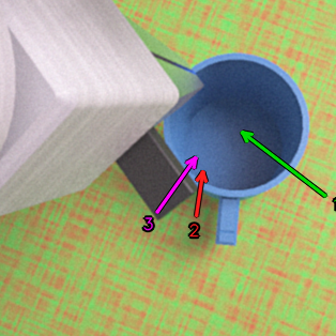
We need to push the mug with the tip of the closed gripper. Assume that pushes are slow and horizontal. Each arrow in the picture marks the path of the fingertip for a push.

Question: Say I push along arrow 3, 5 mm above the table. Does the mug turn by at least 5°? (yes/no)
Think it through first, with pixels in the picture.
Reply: The push goes from (157, 211) to (195, 158).
In the picture, it goes mostly up.
The center of mass is at (233, 147). Projected to the push's height, it's at (232, 154).
The push's line passes left of the center of mass.
Pushing up, left of the center of mass, turns it clockwise.
Answer: yes
